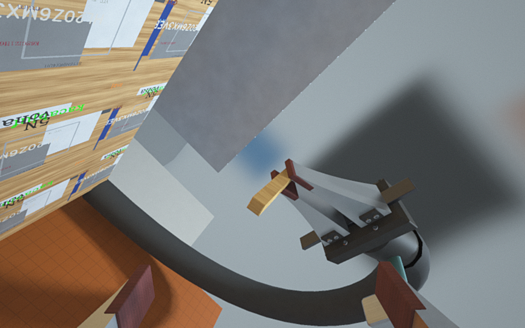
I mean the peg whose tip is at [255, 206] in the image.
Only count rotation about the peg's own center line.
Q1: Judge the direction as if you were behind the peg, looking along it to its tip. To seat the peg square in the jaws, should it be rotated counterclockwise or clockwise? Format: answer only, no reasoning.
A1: counterclockwise
